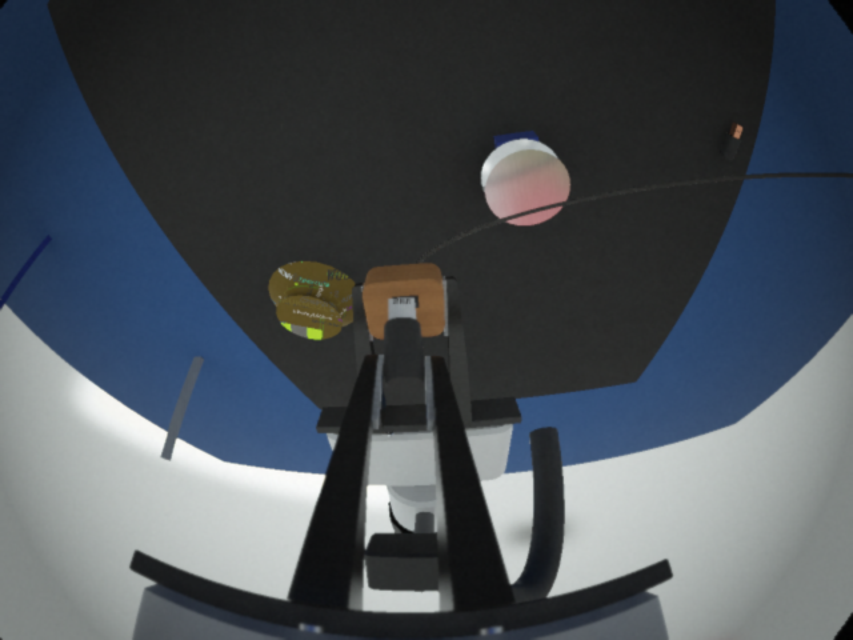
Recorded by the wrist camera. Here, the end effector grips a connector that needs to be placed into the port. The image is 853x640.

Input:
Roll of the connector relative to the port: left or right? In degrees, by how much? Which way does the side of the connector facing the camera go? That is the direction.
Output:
Right, 7°

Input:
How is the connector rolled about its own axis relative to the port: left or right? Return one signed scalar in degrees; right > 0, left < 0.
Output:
7
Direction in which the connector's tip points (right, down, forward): [-0.07, -0.71, 0.70]
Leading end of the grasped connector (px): (401, 303)
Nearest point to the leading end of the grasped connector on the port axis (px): (405, 304)
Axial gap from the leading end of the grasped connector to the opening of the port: 1.9 mm

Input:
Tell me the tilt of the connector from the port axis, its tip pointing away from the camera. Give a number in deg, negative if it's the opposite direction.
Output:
-8
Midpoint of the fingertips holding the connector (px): (404, 359)
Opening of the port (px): (405, 302)

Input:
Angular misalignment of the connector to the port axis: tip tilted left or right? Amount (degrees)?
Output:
Left, 4°

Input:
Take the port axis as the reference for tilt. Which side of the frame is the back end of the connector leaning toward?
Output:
Right
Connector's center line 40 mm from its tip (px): (404, 376)
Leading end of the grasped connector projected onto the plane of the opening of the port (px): (401, 301)
